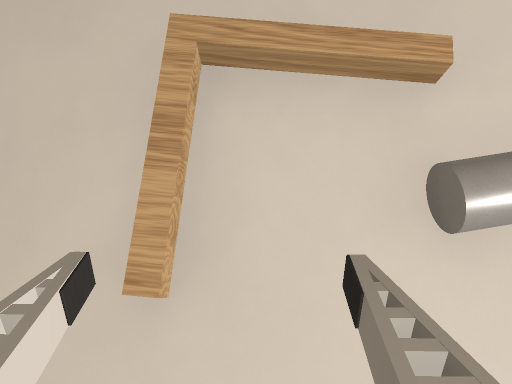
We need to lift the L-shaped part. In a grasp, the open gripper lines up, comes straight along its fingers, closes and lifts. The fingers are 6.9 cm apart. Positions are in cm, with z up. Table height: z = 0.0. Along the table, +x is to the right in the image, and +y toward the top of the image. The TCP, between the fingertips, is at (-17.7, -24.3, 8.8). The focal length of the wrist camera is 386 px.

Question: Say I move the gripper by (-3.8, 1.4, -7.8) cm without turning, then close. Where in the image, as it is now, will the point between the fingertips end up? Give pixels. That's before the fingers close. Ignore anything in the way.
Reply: (154, 249)

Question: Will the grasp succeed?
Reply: Yes
